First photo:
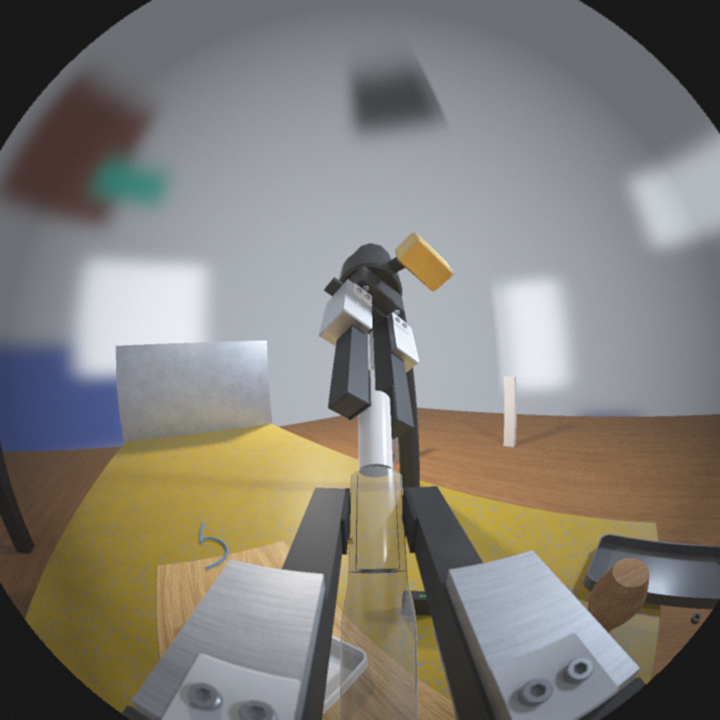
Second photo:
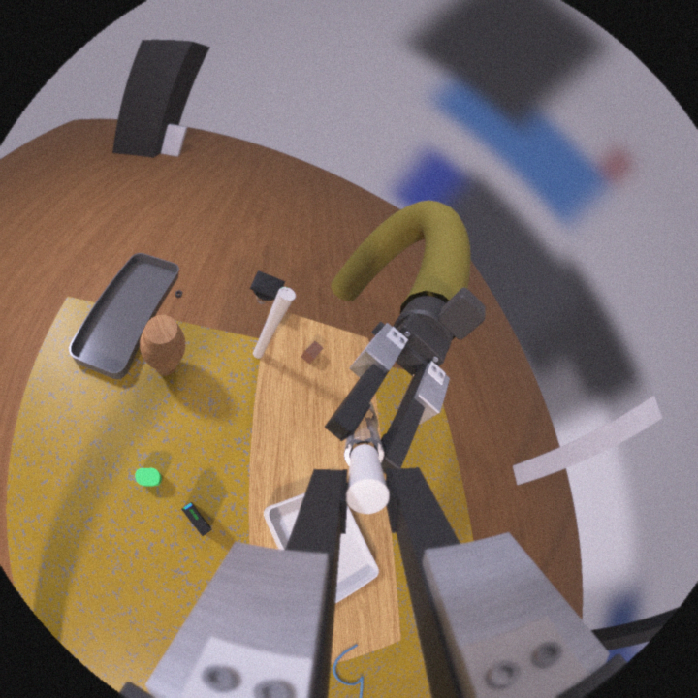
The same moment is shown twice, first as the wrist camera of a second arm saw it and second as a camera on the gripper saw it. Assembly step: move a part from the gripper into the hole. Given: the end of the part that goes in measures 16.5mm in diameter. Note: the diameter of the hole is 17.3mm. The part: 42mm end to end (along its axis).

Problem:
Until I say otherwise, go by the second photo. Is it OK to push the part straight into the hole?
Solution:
Yes. It's lined up and straight, so push it straight in.
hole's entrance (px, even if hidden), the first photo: [376, 477]
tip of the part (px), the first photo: [375, 470]
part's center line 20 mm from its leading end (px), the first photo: [374, 435]
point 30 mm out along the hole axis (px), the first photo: [374, 424]
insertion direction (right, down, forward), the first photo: [0.00, 0.68, -0.74]
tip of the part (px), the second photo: [364, 457]
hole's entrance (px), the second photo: [364, 454]
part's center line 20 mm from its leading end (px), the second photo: [365, 473]
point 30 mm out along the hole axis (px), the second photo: [366, 479]
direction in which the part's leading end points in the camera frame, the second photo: [0.00, -0.02, 1.00]
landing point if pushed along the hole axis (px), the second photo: [364, 455]
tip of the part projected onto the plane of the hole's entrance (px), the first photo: [375, 477]
